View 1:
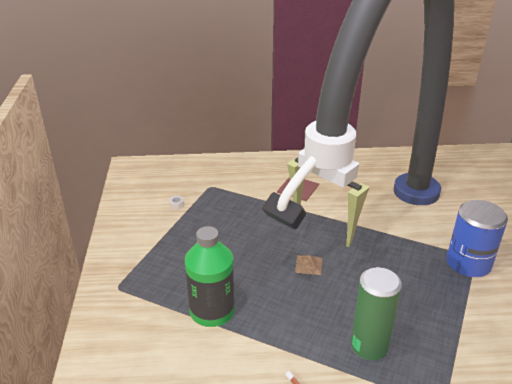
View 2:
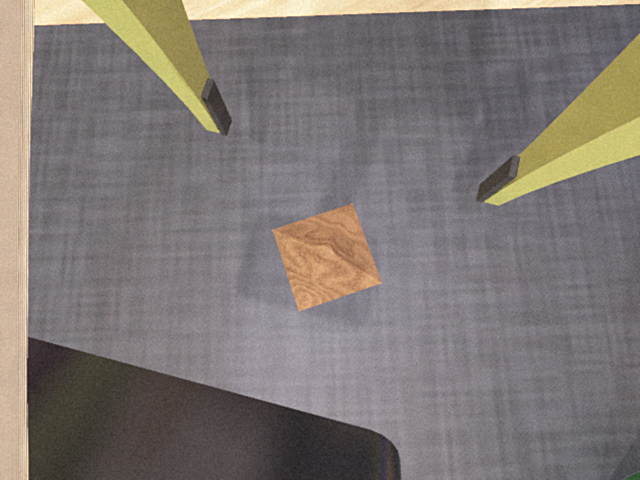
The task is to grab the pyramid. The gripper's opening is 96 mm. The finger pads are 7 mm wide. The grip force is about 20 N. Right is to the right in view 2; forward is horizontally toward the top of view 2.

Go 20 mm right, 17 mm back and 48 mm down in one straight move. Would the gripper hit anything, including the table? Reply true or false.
false
